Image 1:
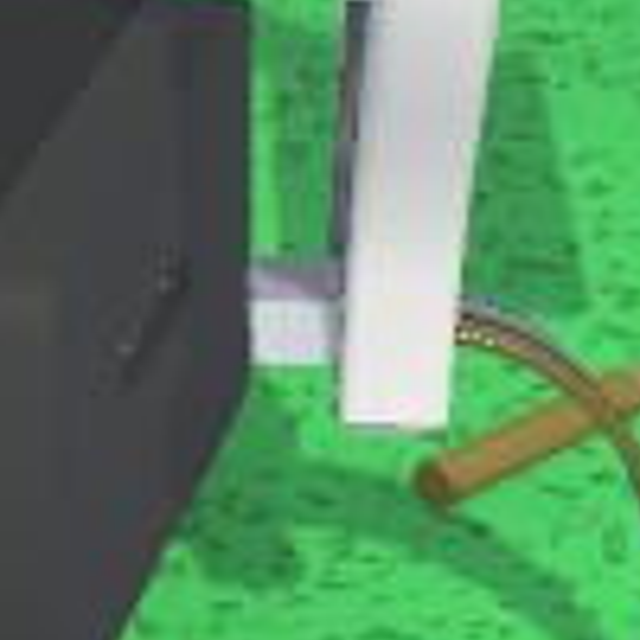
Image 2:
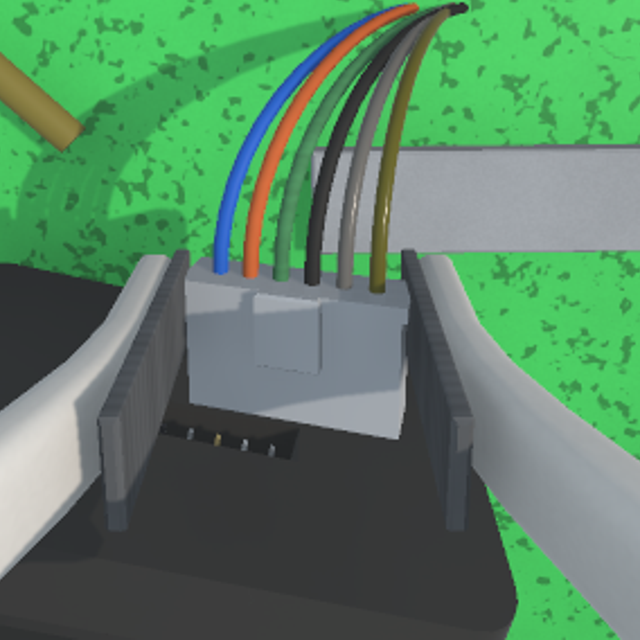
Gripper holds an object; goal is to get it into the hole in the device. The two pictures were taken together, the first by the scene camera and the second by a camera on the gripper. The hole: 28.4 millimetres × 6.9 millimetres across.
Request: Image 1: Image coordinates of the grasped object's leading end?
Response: [249, 307]

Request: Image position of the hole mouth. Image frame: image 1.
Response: [157, 323]

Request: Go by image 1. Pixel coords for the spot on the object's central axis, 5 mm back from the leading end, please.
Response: [296, 308]

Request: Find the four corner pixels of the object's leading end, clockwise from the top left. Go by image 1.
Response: [248, 254], [254, 300], [251, 362], [245, 313]

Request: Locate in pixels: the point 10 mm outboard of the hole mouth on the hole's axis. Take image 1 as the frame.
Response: [244, 331]

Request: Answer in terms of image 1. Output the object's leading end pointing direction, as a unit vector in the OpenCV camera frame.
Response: [-0.99, -0.04, 0.11]

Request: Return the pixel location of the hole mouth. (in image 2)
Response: [206, 425]

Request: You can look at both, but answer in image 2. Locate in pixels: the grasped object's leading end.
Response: [297, 406]

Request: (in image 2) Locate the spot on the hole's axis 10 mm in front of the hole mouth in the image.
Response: [220, 369]

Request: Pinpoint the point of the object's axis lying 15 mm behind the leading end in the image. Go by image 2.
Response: [296, 304]

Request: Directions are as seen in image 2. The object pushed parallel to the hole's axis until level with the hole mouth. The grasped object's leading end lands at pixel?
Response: [275, 484]

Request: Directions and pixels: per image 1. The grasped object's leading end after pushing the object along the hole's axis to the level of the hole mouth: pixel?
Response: [132, 296]

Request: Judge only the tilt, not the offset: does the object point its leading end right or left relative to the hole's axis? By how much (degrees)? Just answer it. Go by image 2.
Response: Right, 14°

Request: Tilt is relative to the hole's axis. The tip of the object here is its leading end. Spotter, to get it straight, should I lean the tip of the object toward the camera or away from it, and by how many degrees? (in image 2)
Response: Away from the camera, 2°

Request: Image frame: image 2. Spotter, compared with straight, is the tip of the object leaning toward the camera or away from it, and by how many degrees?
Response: Toward the camera, 2°

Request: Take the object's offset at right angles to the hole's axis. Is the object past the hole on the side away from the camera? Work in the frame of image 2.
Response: No

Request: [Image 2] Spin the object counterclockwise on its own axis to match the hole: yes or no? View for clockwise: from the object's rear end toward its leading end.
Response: Yes

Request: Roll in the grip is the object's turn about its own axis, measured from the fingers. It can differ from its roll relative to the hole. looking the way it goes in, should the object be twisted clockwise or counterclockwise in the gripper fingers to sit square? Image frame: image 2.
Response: counterclockwise

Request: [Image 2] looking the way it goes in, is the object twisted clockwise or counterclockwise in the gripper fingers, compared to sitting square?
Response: clockwise

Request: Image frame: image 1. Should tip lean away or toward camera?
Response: away

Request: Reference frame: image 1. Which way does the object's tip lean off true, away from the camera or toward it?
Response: Toward
